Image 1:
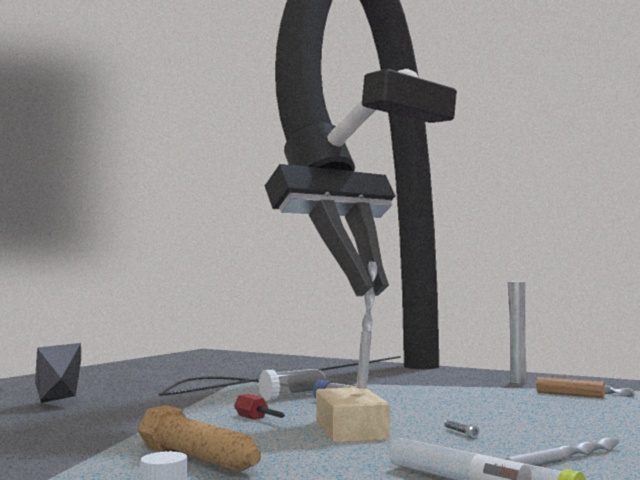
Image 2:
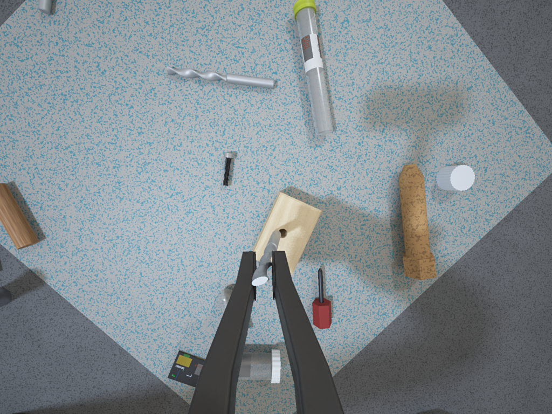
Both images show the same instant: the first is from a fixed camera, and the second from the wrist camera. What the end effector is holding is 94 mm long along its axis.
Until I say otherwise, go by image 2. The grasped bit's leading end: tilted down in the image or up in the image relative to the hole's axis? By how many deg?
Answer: Up, 0.7 degrees
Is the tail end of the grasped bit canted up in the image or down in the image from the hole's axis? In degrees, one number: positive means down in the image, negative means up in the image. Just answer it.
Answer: 0.7
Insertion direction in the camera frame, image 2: [-0.06, -0.10, 0.99]
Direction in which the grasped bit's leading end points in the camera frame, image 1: [-0.10, 0.99, -0.14]
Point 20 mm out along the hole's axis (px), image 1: (355, 367)
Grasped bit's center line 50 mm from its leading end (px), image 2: (270, 252)
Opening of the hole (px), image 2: (282, 233)
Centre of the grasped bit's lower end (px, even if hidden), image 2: (276, 234)
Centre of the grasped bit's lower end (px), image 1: (361, 388)
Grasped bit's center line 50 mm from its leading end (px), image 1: (367, 320)
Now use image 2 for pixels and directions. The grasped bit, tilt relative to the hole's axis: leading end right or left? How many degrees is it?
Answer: Right, 7.9 degrees
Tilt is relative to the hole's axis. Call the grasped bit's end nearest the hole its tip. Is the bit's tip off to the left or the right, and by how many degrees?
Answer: The right, 7.9°
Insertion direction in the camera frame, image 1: [0.01, 1.00, -0.05]
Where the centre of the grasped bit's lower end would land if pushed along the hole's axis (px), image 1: (361, 393)
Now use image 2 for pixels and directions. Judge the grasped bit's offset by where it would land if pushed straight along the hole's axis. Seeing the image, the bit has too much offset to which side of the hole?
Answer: The left
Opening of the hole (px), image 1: (355, 394)
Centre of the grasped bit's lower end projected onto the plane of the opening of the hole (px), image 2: (276, 233)
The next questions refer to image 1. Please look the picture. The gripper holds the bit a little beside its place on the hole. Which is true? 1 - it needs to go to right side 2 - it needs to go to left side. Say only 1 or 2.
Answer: 2
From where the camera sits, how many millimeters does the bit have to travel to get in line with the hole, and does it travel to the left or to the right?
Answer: 4.4 mm, to the left
